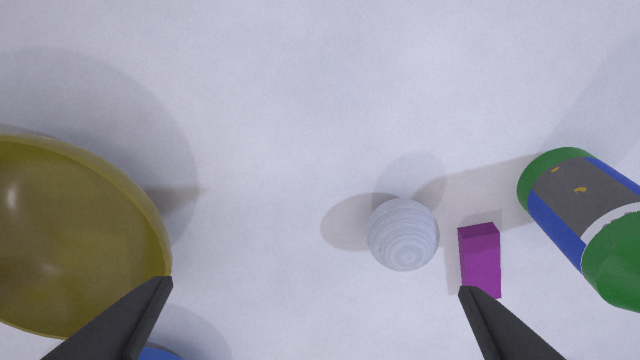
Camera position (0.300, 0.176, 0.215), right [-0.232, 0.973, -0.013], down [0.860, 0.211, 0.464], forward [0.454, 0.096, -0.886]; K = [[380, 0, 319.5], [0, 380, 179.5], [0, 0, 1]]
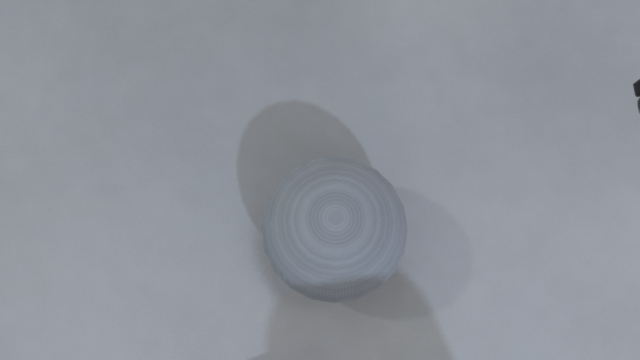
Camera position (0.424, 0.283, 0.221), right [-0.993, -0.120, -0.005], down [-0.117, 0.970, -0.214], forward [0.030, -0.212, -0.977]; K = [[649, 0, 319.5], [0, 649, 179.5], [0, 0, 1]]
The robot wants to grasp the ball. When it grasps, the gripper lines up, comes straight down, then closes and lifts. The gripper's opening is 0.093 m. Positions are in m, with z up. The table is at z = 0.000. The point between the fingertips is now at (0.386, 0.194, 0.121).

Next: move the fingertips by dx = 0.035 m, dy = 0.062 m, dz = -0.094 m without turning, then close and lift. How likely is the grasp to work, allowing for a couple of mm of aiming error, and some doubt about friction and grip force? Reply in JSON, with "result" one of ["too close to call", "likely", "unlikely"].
{"result": "likely"}

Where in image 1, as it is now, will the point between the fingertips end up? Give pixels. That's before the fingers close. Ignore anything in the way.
(406, 235)

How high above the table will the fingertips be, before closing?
0.027 m

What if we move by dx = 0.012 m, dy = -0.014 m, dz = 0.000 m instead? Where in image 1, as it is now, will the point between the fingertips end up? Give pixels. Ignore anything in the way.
(266, 304)
